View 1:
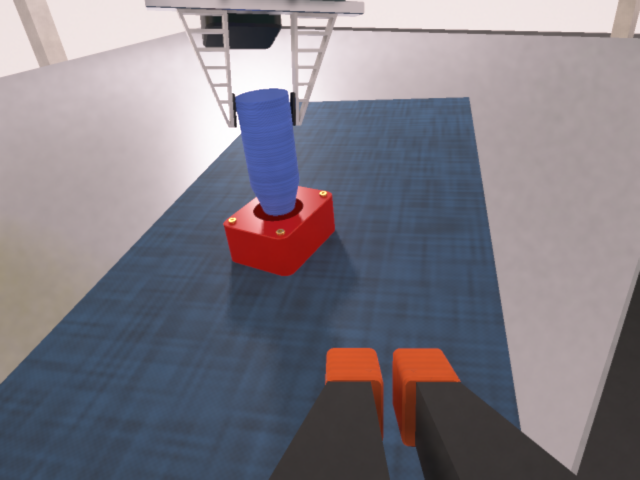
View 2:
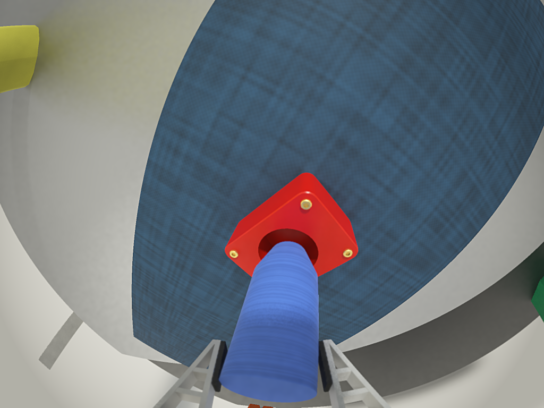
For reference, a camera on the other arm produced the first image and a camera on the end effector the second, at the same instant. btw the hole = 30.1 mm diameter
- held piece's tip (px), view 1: (279, 208)
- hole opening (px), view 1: (278, 208)
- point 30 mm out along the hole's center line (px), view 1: (270, 161)
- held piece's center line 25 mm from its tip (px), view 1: (273, 168)
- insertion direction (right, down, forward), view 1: [0.09, 0.84, 0.54]
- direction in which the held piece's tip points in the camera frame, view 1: [0.10, 0.86, 0.51]
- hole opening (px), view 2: (287, 253)
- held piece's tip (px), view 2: (288, 256)
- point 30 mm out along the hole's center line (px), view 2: (280, 302)
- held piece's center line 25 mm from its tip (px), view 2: (283, 293)
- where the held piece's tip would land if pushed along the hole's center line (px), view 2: (288, 255)
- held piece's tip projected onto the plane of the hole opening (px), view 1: (279, 208)

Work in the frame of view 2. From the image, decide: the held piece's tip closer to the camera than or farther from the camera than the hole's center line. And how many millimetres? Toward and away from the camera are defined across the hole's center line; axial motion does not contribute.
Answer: 1.1 mm farther

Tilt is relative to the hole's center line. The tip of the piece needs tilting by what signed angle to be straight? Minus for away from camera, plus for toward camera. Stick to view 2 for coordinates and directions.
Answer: +2°

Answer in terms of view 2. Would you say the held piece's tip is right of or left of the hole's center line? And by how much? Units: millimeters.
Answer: 0.4 mm right

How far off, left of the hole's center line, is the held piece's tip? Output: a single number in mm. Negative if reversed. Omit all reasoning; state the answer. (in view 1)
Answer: -0.5
